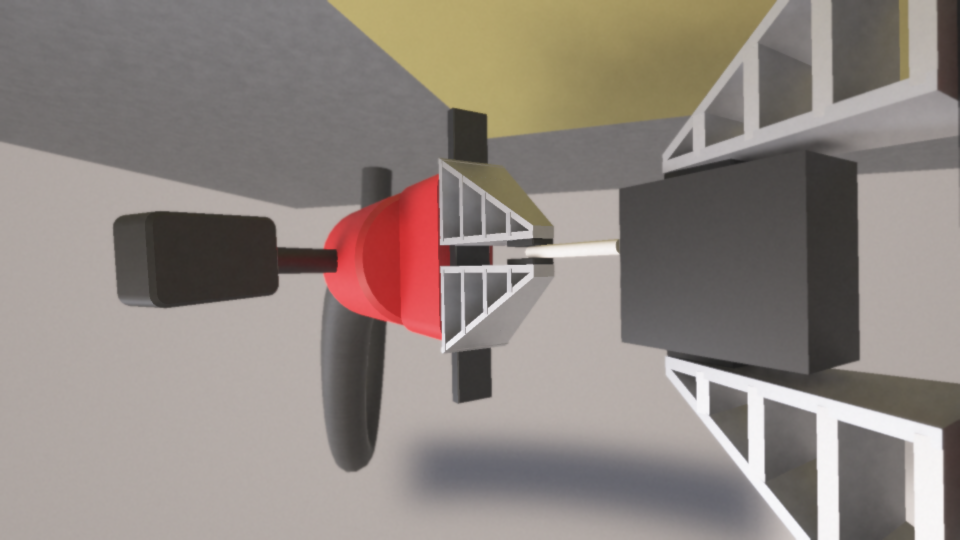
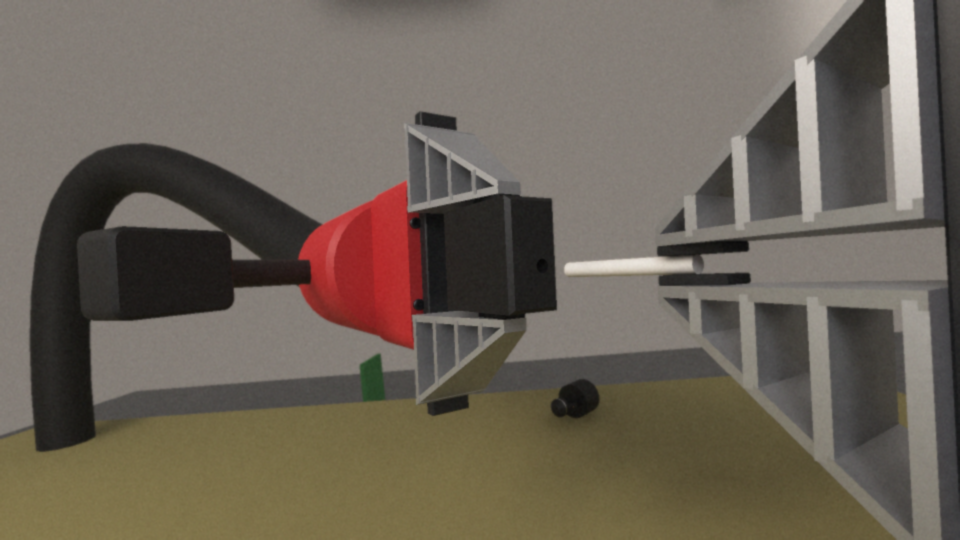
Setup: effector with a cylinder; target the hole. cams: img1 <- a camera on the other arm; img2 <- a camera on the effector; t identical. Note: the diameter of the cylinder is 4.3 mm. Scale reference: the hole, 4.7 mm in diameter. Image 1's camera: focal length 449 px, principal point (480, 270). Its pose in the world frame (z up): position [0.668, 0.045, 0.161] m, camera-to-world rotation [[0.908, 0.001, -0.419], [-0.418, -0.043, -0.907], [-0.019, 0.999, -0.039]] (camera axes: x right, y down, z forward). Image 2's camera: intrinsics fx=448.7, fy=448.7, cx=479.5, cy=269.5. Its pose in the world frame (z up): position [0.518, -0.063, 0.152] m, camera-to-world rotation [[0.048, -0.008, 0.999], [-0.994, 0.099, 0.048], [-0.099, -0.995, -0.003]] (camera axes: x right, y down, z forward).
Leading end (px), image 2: (569, 269)
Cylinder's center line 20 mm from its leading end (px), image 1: (570, 249)
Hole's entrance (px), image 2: (542, 265)
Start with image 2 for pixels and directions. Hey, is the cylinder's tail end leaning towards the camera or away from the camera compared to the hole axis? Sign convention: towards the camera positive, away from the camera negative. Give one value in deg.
1
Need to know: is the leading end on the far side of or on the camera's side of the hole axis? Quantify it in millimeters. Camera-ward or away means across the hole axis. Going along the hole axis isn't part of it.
1.2 mm to the far side
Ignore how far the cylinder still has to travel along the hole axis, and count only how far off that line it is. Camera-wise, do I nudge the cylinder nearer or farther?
nearer
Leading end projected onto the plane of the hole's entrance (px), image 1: (653, 244)
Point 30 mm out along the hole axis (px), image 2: (617, 261)
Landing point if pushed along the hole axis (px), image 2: (545, 270)
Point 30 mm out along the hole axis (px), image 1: (570, 254)
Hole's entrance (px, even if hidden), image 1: (650, 250)
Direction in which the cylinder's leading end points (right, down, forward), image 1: [0.52, -0.01, -0.85]
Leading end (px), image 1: (620, 246)
